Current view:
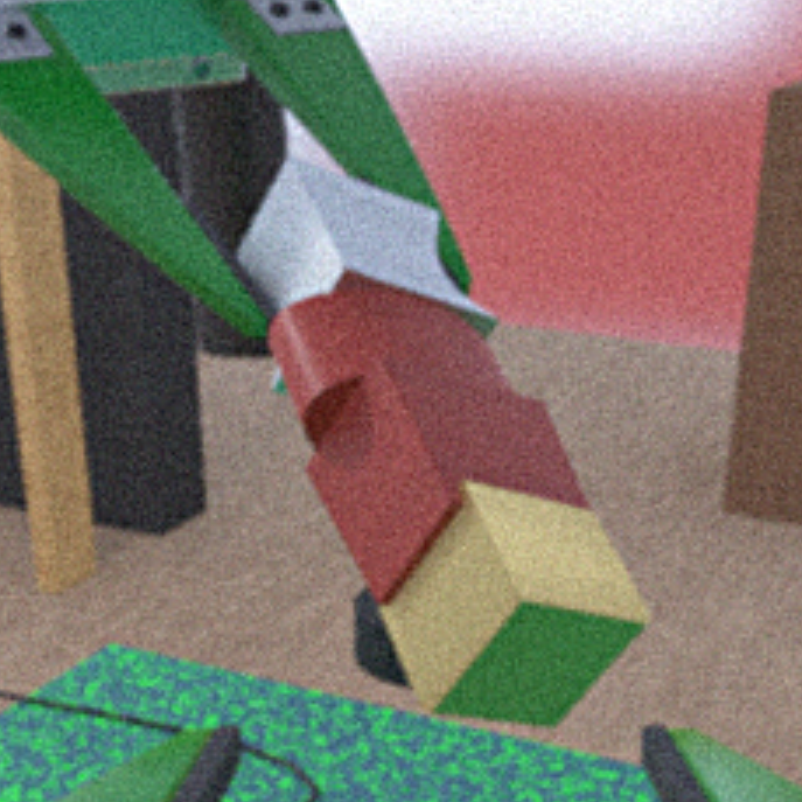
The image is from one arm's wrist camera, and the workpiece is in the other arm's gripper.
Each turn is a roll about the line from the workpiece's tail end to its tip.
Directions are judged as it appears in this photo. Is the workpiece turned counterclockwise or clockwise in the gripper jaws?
clockwise

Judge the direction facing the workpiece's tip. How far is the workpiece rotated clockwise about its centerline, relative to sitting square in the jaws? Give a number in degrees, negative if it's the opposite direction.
22.7

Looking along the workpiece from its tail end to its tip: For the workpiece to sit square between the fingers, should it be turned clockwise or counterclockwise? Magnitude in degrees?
22.7 degrees clockwise

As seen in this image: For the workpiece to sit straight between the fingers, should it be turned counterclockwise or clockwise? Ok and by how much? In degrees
22.7 degrees counterclockwise
